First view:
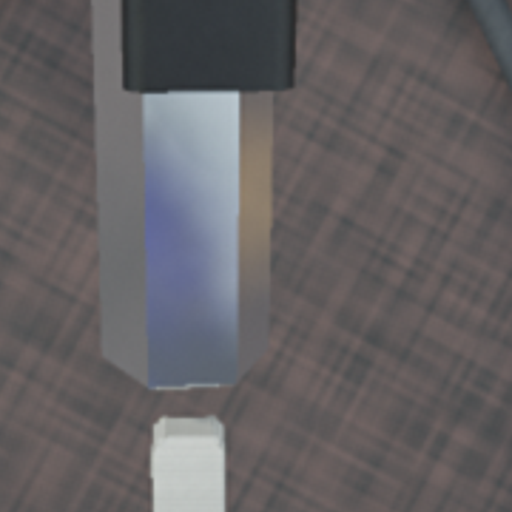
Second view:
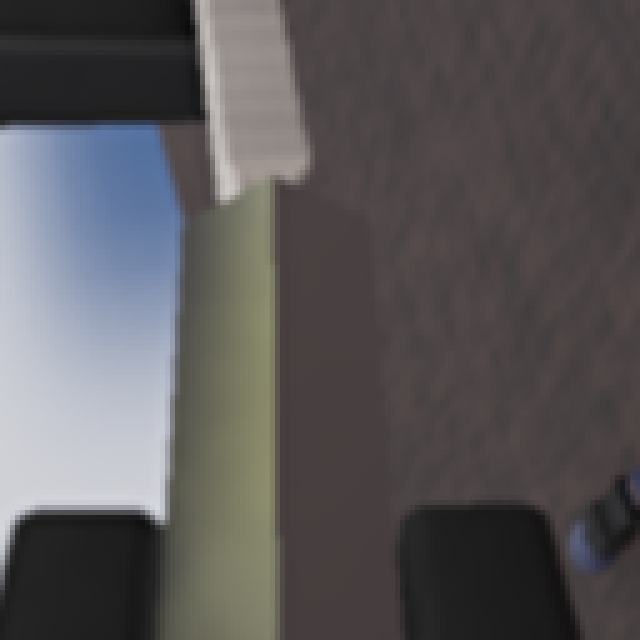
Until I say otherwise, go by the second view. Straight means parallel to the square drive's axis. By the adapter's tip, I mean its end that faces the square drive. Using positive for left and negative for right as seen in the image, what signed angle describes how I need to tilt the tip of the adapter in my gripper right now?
5°

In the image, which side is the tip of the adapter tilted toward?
Right

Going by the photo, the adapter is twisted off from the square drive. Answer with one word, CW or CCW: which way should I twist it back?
CW

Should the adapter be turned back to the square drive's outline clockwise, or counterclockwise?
clockwise

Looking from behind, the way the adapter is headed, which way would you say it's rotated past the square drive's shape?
Counterclockwise.
